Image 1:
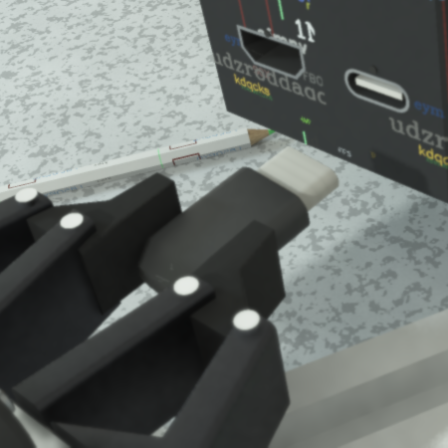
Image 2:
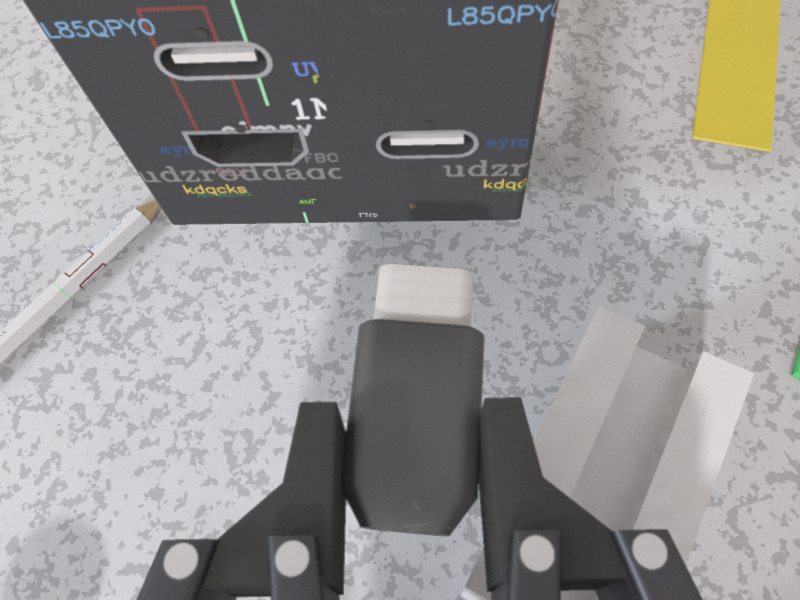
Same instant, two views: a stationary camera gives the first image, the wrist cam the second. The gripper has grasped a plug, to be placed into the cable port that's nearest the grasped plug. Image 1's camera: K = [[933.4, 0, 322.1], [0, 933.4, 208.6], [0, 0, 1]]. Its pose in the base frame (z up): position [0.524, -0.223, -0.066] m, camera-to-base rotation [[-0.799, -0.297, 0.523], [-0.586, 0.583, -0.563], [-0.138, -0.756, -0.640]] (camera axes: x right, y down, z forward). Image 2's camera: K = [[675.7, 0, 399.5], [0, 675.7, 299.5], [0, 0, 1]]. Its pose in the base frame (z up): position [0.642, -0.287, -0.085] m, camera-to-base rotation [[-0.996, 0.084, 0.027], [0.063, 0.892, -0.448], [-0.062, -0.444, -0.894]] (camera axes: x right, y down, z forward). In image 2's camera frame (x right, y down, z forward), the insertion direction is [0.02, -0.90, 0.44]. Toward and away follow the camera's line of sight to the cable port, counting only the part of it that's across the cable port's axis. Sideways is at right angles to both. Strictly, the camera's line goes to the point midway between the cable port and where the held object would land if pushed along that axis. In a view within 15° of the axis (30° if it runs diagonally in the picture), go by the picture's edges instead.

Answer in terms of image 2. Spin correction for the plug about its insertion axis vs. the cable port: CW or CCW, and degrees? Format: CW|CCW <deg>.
CCW 2
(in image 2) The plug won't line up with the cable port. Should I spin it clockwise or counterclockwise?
Spin it 2° counterclockwise.
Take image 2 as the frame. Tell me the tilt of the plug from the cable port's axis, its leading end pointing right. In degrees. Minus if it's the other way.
4
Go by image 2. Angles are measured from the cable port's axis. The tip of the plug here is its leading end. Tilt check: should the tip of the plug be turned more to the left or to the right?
left
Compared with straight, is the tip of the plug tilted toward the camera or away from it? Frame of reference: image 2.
The tip is tilted 3° toward the camera.
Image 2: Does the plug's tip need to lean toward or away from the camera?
It needs to lean away from the camera.
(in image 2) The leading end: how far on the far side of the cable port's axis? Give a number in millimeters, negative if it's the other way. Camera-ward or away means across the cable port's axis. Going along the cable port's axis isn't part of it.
6.5
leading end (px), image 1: [312, 166]
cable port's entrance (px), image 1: [376, 90]
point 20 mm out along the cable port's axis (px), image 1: [321, 133]
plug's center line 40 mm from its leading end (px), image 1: [178, 271]
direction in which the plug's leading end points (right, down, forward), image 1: [0.69, -0.57, 0.44]
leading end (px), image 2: [426, 272]
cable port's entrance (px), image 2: [427, 144]
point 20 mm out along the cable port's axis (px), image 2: [426, 233]
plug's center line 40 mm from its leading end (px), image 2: [408, 496]
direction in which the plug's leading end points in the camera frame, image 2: [0.09, -0.92, 0.39]
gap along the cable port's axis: 24.2 mm
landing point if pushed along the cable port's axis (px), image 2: [427, 165]
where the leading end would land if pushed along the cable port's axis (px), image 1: [378, 112]
